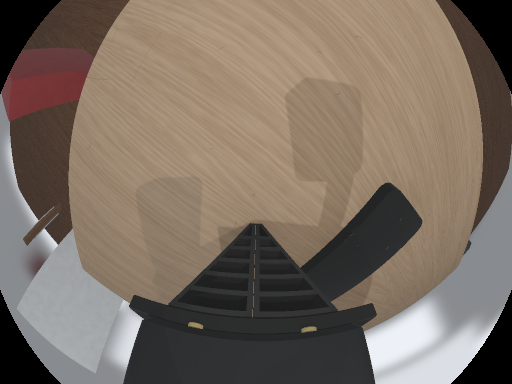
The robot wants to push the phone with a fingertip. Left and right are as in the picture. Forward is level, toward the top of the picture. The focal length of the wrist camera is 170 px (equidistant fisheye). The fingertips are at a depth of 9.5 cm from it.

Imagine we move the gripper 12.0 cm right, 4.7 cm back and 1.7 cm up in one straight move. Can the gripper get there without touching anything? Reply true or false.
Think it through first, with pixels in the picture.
Path of the gripper's tip: (255, 229) to (393, 274)
Height above the table: 0.4 cm to 2.1 cm
Nothing is in the way.
Answer: true
